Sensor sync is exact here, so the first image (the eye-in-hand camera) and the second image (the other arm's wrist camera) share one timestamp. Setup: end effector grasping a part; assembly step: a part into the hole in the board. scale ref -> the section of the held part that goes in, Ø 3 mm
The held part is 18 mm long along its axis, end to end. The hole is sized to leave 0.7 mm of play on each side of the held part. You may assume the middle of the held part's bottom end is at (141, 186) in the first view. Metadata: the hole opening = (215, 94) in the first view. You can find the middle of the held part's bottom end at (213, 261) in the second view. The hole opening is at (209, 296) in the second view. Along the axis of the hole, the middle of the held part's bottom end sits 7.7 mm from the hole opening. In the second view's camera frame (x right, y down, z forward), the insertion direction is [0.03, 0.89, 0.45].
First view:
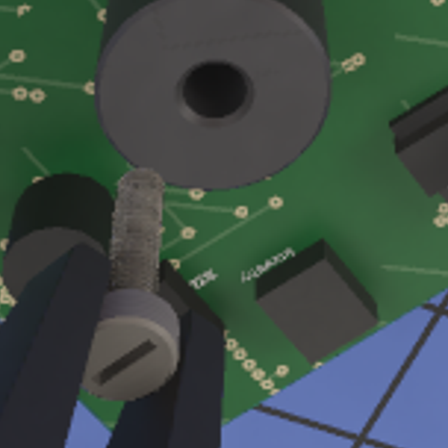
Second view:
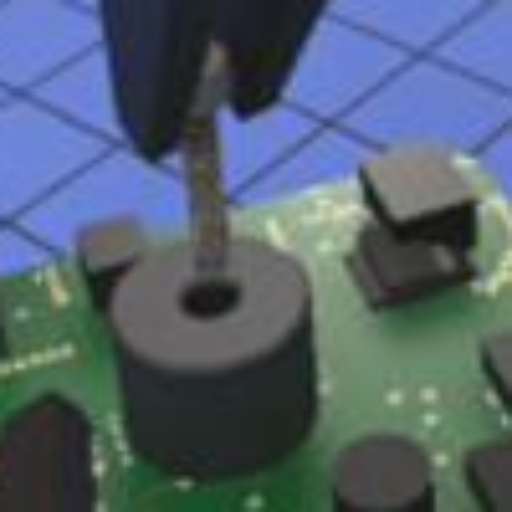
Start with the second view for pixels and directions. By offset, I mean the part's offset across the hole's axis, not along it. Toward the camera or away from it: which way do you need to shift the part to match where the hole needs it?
Away
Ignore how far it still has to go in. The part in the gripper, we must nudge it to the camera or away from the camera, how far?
Away from the camera, 5.2 mm.
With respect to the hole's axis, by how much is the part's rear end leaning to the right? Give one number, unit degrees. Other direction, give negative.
0.0
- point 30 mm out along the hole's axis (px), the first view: (209, 363)
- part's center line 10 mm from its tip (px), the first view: (132, 274)
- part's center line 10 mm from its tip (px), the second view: (201, 155)
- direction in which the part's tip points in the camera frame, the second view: [0.03, 0.89, 0.45]
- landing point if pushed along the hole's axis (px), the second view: (222, 339)
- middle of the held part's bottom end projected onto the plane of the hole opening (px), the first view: (146, 128)
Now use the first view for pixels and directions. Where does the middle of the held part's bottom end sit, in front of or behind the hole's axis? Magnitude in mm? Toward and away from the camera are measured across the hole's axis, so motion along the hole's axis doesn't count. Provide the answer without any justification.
2.8 mm behind
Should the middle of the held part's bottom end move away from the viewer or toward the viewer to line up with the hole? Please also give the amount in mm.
2.8 mm toward
